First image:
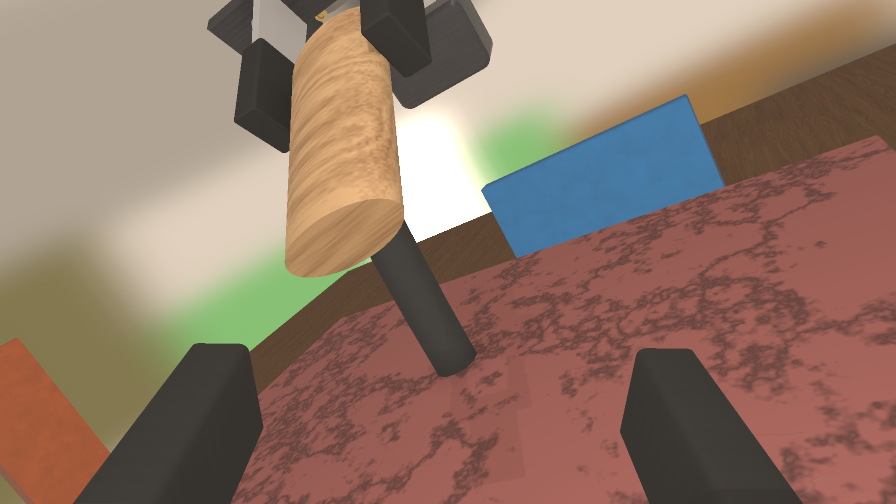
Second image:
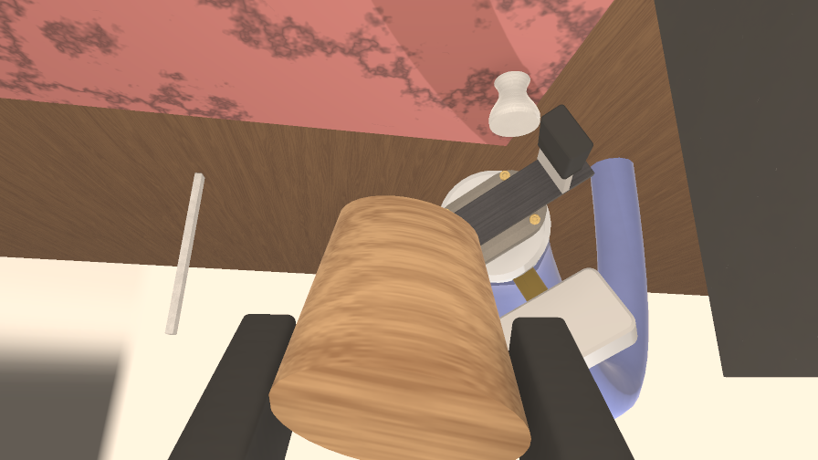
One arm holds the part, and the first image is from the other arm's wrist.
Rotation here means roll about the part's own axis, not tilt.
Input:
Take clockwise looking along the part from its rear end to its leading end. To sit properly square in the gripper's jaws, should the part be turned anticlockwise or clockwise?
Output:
Anticlockwise
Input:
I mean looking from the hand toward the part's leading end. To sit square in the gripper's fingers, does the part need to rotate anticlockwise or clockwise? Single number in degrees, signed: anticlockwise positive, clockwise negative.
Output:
13
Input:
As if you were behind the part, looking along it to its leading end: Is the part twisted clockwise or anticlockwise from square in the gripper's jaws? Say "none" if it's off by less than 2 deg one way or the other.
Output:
Clockwise
